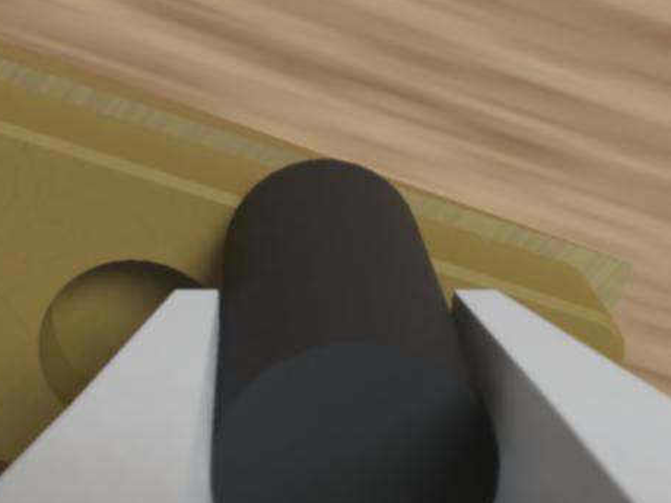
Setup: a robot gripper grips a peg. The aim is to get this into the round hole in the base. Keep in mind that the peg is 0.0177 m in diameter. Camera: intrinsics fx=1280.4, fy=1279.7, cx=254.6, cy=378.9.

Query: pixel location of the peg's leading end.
(322, 255)
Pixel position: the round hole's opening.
(136, 352)
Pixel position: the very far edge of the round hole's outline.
(133, 439)
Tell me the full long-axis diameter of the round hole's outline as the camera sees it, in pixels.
197 px
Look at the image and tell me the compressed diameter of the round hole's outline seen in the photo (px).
177 px
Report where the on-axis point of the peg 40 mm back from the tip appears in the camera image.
(353, 469)
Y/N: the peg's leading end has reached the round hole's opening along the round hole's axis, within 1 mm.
Yes
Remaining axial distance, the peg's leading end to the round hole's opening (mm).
0.2 mm
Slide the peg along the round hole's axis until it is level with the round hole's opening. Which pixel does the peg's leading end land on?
(322, 254)
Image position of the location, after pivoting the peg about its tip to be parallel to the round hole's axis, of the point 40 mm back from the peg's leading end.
(349, 473)
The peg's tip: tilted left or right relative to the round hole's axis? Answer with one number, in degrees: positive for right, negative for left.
0
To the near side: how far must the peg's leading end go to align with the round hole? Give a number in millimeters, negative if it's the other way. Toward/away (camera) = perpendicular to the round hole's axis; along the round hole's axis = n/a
-10.9
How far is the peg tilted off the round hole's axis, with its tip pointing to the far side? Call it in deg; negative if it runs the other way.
0
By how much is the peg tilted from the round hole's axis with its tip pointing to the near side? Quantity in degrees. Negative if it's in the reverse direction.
0
